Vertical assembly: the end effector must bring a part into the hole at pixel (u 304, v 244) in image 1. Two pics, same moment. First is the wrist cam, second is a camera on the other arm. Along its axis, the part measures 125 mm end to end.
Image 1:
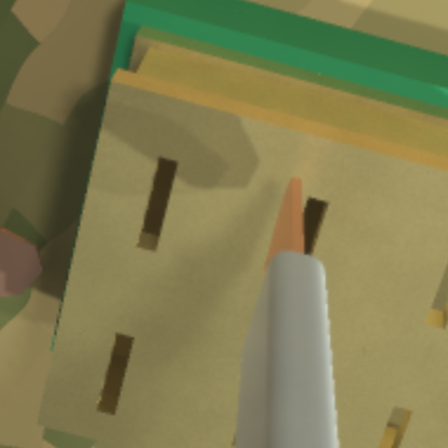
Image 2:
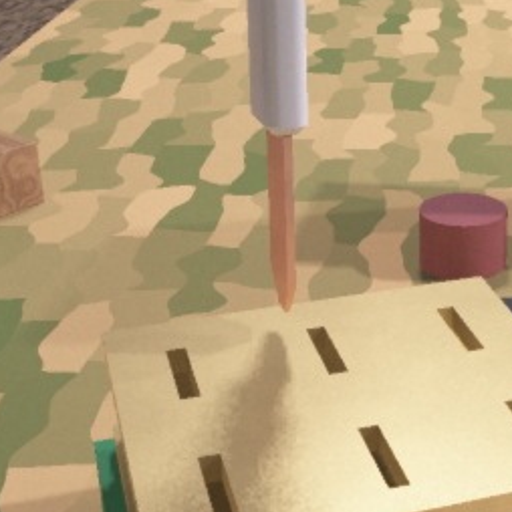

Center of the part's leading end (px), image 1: (282, 208)
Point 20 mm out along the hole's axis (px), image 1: (298, 298)
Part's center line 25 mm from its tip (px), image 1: (282, 262)
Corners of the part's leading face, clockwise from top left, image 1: (285, 191), (289, 192), (279, 225), (275, 223)
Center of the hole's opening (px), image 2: (326, 349)
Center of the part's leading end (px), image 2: (284, 307)
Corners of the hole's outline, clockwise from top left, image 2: (305, 329), (324, 326), (348, 371), (329, 374)
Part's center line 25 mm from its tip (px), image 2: (281, 204)
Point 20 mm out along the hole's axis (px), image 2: (323, 271)
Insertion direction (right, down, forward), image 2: [-0.02, 0.92, 0.40]
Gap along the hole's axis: 6.8 mm
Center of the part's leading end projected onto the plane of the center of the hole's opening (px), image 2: (285, 333)
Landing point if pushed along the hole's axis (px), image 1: (285, 192)
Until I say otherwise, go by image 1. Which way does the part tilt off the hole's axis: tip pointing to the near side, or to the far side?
Far side
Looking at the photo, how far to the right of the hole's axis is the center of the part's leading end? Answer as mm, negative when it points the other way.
-5.6
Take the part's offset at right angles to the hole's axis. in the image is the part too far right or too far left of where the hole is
too far left
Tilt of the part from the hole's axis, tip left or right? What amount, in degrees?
4° left
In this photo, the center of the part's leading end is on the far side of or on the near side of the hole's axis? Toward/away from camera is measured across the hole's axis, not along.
Near side
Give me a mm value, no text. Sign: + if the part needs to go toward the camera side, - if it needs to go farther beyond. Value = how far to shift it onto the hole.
-12.0
